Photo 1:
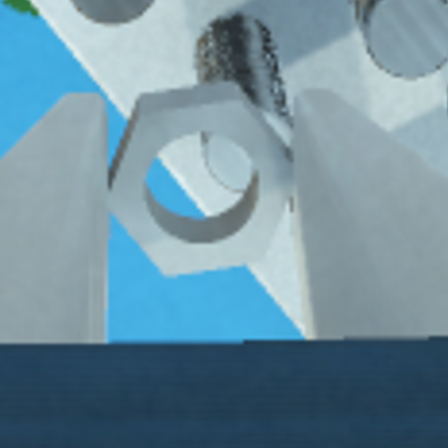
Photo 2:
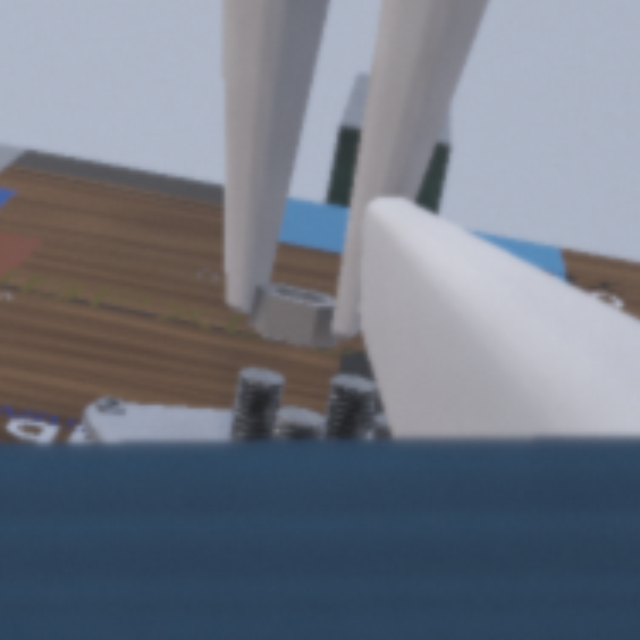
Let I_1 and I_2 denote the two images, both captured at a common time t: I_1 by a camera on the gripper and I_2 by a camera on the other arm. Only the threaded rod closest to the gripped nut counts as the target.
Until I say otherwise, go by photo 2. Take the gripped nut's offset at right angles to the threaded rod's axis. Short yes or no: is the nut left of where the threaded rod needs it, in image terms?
Yes
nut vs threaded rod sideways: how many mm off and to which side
3.7 mm, left
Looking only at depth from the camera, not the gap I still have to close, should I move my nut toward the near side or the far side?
Toward the near side.
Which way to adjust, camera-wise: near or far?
Near.
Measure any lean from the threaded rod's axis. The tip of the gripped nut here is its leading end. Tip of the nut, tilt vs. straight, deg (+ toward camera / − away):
5°
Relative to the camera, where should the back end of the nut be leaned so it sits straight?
Toward the camera
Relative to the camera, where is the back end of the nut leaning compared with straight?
Away from the camera
